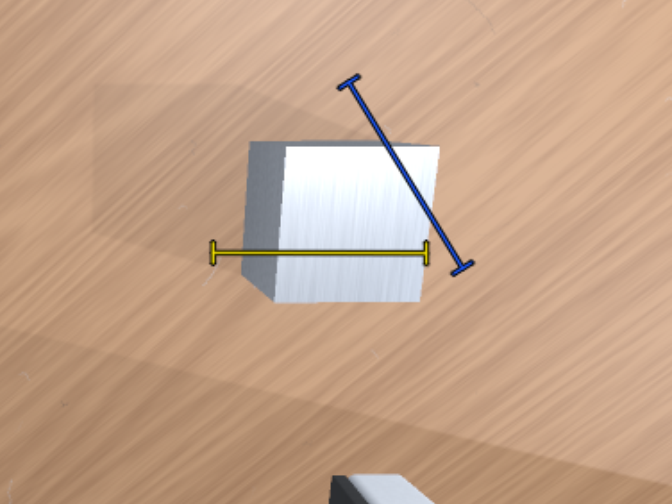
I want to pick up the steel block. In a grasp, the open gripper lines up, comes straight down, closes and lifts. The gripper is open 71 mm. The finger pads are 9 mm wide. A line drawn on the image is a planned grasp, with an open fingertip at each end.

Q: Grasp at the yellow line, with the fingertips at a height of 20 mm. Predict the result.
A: It's held firmly, and lifts cleanly.
